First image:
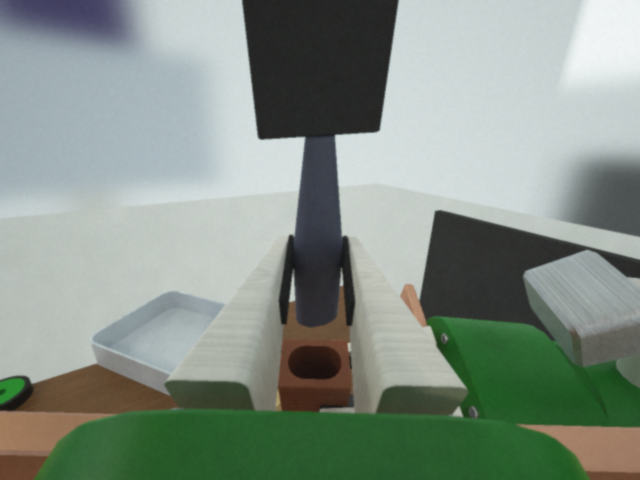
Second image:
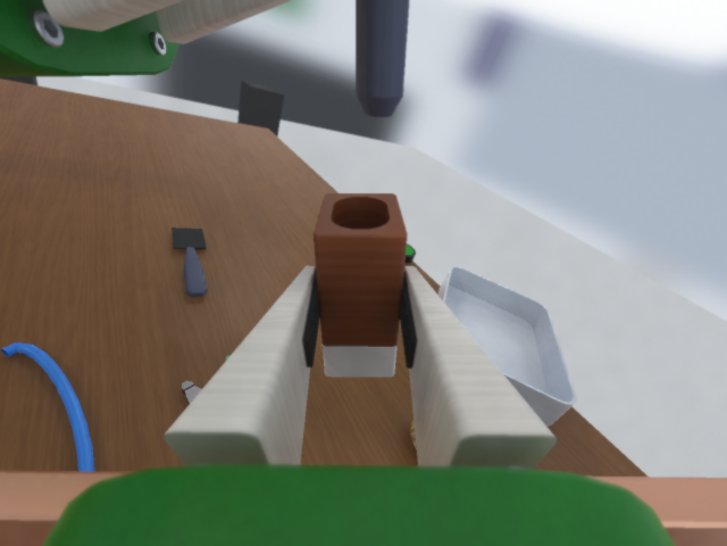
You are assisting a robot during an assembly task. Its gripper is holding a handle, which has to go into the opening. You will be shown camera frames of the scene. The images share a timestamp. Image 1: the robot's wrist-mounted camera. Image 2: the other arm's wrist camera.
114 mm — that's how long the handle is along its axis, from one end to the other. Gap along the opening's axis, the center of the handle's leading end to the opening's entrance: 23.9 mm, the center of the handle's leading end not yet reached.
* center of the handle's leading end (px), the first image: (316, 321)
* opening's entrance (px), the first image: (314, 361)
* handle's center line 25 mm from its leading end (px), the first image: (317, 277)
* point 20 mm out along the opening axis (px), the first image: (315, 335)
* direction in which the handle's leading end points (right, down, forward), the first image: [-0.01, 0.79, 0.61]
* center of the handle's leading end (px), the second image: (377, 114)
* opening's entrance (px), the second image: (360, 211)
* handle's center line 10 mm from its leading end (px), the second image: (379, 63)
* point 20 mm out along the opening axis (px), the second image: (360, 132)
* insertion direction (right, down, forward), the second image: [0.00, 0.84, 0.54]
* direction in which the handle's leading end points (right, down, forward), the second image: [0.00, 0.84, 0.54]
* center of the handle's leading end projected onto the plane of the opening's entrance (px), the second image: (374, 211)
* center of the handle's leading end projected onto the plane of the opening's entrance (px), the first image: (316, 353)

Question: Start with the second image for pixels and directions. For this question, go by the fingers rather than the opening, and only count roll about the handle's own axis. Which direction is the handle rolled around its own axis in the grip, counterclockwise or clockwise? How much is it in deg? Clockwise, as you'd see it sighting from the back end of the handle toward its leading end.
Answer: 14° counterclockwise

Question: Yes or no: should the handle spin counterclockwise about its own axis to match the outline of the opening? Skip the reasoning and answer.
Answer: no

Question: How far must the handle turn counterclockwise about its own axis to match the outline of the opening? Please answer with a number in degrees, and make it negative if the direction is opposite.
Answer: -14

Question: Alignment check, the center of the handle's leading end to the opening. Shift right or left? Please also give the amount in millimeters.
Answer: 3.9 mm left

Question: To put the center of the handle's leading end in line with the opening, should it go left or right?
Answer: left

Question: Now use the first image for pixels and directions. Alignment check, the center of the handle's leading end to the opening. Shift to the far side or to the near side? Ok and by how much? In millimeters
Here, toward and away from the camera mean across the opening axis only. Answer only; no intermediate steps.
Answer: 3.9 mm to the near side
